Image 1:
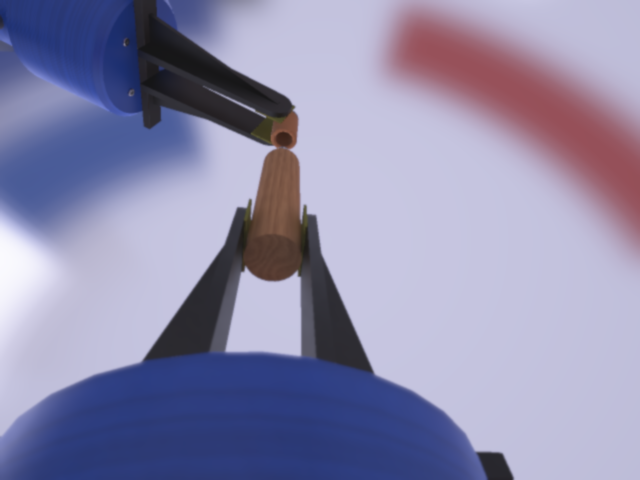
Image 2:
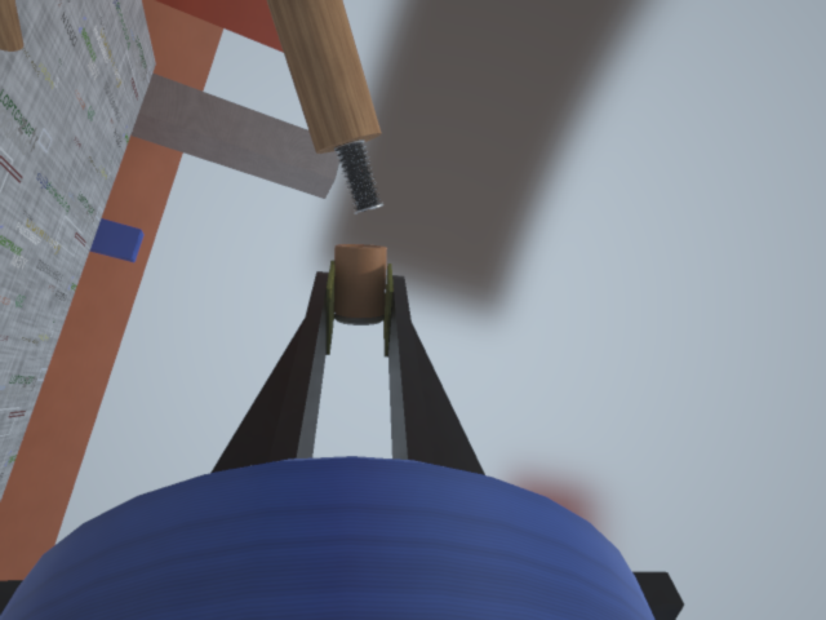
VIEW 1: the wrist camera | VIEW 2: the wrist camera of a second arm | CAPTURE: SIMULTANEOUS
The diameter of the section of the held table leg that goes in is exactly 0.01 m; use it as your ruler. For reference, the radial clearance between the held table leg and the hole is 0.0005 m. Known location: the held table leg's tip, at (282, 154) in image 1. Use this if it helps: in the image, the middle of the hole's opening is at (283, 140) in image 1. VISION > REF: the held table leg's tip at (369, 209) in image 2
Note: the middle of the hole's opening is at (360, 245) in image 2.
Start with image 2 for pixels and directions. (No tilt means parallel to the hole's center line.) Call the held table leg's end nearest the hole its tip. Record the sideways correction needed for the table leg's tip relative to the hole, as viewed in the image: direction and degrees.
Left, 19°

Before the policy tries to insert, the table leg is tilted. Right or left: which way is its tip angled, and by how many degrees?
Right, 19 degrees

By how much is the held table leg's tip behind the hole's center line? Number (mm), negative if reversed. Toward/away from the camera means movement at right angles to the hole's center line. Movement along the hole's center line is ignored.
1

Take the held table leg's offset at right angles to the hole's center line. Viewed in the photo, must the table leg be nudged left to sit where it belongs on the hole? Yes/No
Yes

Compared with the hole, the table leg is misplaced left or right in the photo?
Right
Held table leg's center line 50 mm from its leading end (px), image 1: (279, 186)
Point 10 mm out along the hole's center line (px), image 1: (282, 149)
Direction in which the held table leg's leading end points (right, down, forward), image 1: [-0.05, -0.51, 0.86]
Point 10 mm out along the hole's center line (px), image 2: (361, 213)
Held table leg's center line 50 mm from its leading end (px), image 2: (317, 40)
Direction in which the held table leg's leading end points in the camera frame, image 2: [0.28, 0.93, 0.24]
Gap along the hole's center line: 11 mm
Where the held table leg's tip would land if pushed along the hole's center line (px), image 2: (368, 246)
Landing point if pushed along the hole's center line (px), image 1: (283, 143)
